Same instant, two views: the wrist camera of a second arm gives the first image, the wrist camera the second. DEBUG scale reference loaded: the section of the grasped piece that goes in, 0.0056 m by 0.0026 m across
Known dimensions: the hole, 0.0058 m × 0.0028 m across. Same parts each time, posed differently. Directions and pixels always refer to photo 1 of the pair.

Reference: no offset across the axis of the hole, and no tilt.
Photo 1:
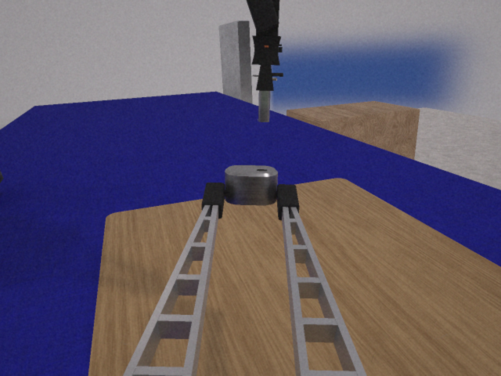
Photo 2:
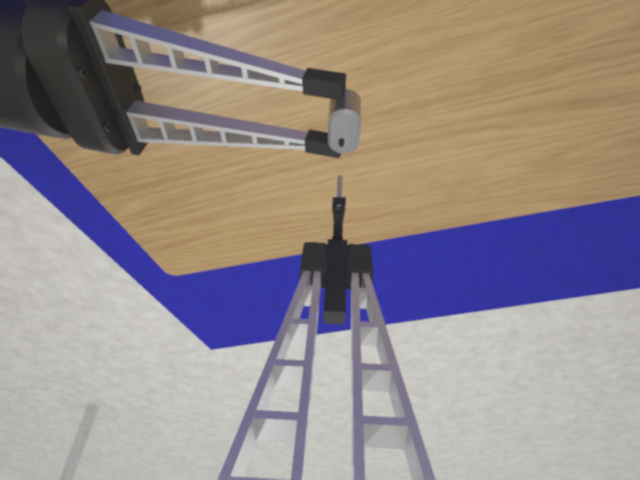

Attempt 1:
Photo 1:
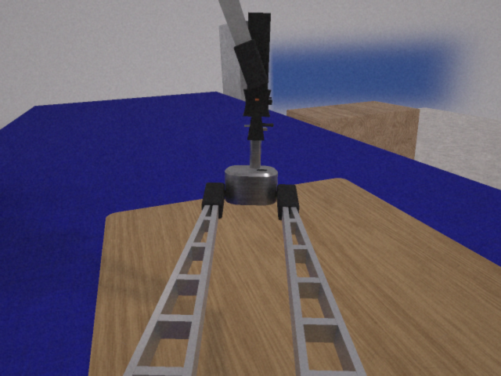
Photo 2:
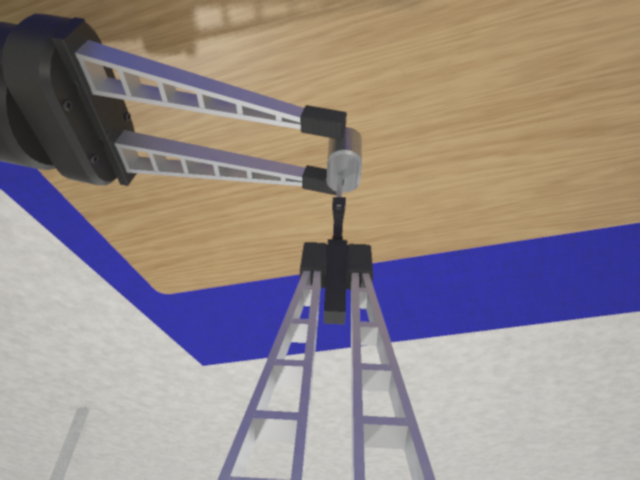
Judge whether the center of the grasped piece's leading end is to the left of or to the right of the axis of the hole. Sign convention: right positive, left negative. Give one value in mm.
-3.6
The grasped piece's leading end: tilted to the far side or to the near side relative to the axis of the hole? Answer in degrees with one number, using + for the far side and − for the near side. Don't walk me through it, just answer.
0
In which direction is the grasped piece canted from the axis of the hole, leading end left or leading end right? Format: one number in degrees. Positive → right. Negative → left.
0
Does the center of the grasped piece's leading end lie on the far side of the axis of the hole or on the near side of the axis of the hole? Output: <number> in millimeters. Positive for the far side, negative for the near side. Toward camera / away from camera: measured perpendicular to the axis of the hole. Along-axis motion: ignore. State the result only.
-0.6
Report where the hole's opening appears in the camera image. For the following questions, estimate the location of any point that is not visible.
[261, 170]
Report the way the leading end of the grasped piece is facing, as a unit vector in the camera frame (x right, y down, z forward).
[-0.02, 0.94, 0.35]

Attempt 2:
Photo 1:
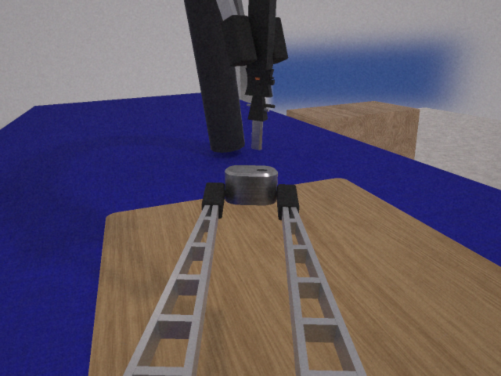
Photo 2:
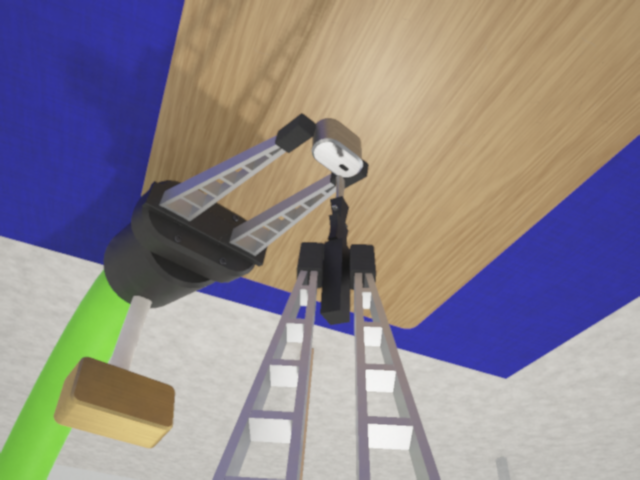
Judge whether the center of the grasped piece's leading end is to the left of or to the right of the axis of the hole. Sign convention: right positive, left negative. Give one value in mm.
-3.1
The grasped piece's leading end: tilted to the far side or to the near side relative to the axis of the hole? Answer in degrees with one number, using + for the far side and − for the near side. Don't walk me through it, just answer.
3
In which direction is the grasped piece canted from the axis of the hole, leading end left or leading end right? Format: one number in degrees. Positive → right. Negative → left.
-1
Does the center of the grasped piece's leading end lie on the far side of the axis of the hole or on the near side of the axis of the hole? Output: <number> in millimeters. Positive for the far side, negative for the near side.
0.9
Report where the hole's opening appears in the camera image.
[261, 170]
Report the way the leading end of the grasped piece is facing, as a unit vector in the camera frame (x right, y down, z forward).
[-0.03, 0.92, 0.40]

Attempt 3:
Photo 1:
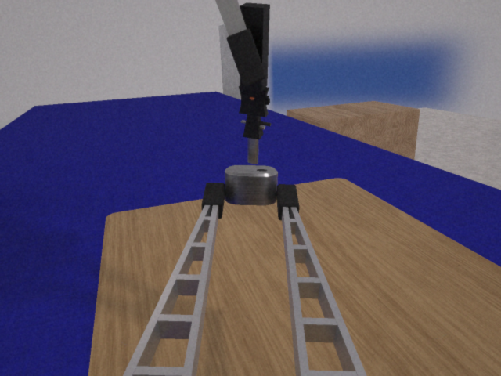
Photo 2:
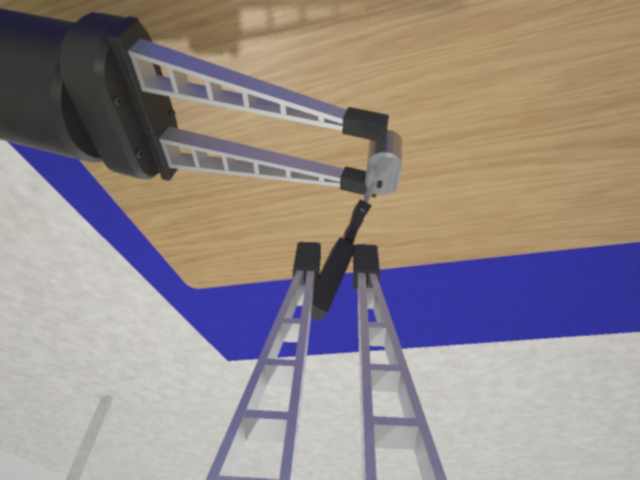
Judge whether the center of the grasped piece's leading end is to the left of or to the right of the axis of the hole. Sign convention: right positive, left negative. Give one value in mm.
-4.7
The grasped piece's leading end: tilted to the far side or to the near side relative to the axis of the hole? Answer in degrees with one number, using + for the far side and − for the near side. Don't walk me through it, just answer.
15
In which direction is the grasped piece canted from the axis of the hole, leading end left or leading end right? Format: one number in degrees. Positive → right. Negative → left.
1
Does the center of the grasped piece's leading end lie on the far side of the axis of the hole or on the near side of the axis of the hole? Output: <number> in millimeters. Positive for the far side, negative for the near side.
-3.3
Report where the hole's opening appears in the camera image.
[261, 170]
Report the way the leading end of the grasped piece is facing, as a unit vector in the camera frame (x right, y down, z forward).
[-0.01, 0.81, 0.58]
